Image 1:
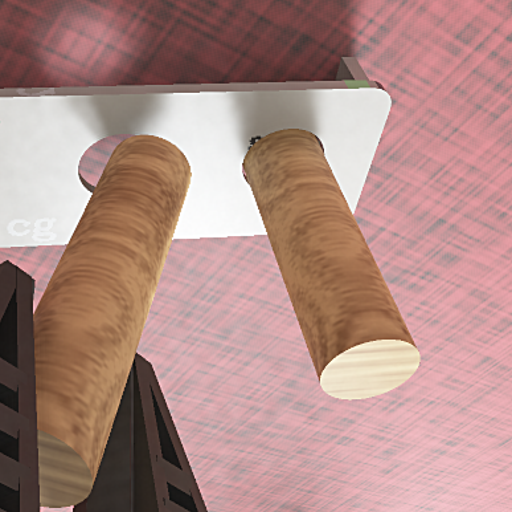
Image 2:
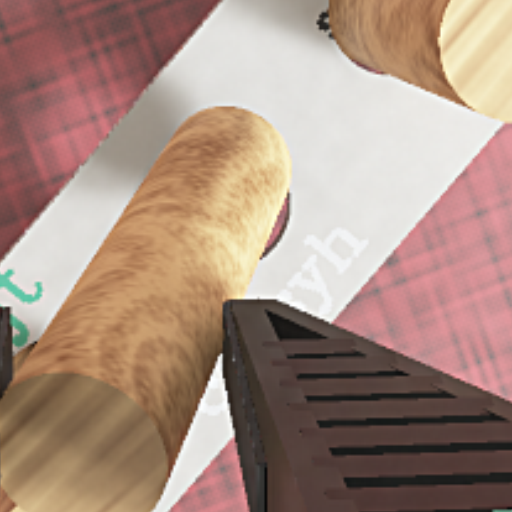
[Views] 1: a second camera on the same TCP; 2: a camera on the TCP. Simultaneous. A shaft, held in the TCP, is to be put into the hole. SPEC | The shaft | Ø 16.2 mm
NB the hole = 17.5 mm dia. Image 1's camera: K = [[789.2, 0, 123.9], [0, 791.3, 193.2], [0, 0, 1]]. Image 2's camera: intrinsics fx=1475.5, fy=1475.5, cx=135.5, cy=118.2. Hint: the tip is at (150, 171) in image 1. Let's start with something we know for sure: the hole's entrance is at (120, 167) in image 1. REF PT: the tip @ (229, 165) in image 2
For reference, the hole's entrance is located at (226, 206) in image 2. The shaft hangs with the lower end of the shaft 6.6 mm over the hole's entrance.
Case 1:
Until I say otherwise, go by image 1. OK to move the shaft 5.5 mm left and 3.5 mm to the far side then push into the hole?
No. Tilt the shaft's rear end 20° right and 11° to the far side, pivoting on its tip. Then make that move, and push it straight in.
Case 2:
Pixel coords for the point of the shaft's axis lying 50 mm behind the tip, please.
(73, 361)
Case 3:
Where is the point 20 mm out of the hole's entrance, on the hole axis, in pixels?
(133, 238)
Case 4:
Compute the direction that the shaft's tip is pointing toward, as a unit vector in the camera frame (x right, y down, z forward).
[0.25, -0.57, 0.79]
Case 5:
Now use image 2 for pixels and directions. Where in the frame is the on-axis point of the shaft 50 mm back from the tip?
(129, 354)
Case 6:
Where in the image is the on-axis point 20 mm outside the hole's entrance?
(247, 237)
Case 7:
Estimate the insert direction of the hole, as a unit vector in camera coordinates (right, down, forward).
[-0.07, -0.13, 0.99]
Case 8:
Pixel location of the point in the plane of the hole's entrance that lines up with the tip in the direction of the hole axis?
(222, 157)
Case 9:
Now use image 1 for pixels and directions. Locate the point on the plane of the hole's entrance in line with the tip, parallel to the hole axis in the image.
(145, 149)
